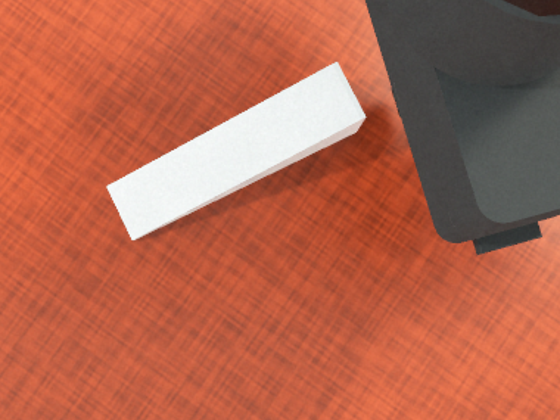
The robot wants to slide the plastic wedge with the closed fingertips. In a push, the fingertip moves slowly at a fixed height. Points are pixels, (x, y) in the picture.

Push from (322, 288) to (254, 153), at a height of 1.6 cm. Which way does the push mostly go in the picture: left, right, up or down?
up

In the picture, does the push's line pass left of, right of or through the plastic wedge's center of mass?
Left of it

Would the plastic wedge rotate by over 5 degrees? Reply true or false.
true
